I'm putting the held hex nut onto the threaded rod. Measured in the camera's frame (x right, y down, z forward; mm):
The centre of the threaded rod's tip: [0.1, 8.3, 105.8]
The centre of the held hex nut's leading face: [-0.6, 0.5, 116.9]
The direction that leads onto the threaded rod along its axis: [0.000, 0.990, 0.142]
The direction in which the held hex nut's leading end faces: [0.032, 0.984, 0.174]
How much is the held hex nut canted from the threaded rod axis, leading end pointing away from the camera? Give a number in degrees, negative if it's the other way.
2
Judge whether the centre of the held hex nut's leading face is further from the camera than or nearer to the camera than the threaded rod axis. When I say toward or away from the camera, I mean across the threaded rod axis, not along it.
Further
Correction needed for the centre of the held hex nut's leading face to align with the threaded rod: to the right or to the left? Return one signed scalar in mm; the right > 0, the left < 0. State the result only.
0.6
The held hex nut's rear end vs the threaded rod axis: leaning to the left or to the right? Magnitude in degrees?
2 degrees left
